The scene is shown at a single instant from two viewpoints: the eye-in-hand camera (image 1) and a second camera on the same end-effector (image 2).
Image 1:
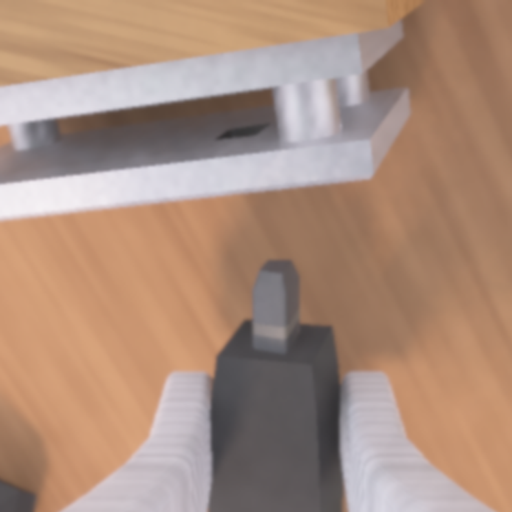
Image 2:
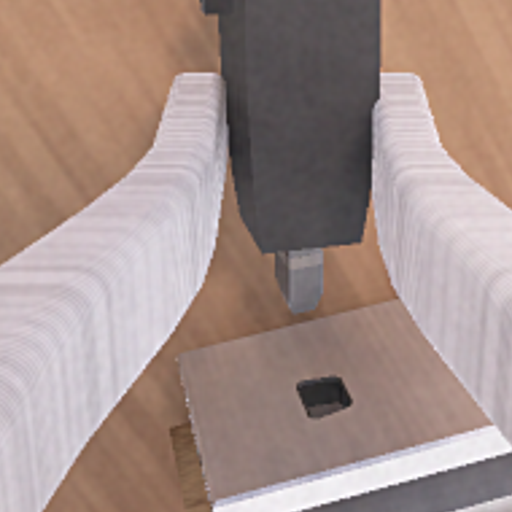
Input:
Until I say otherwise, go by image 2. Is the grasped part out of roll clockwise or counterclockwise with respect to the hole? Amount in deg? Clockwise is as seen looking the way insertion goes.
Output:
counterclockwise, 2°
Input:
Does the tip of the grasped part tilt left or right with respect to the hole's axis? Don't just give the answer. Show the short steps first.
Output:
Tip at (299, 303)
20 mm back along its center line: (297, 99)
If it were straight, that would be at (264, 105)
The difference has a component of 32.8 px right
At about 11.2 px/mm, that's 32.8 / 11.2 = 2.9 mm
Its tail end leans asin(2.9 / 20) = 8° that way, so its tip points left
=> left
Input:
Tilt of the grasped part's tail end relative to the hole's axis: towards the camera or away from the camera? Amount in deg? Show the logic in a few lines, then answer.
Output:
If it were straight, the grasped part would be seen about 62° from end-on
It's seen about 65° from end-on
Its tail end leans 65 - 62 = 3° away from the camera, so its tip points towards the camera
=> away, 3°
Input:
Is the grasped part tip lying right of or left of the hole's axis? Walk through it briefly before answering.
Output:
Tip at (299, 303), hole at (324, 395)
Gap along the axis ≈ 9.6 mm
Pushed straight in, it lands at (314, 390)
Its miss has a component of 8.6 px left
Scale that way ≈ 10.28 px/mm
Offset = 8.6 / 10.28 = 0.8 mm
=> left
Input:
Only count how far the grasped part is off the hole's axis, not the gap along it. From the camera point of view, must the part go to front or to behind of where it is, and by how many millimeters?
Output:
To front, 1.2 mm
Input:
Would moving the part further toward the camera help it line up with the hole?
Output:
Yes
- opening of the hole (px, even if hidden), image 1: (248, 165)
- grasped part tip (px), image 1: (275, 265)
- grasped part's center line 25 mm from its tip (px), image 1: (278, 494)
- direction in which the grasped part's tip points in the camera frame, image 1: [-0.01, -0.88, -0.47]
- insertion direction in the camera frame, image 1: [-0.15, -0.90, -0.42]
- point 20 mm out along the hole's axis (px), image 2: (292, 207)
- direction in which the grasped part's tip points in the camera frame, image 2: [0.01, 0.96, 0.29]
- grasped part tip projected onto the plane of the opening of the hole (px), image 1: (258, 161)
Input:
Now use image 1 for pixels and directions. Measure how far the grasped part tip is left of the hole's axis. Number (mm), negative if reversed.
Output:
-1.0
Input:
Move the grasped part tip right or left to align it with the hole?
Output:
left
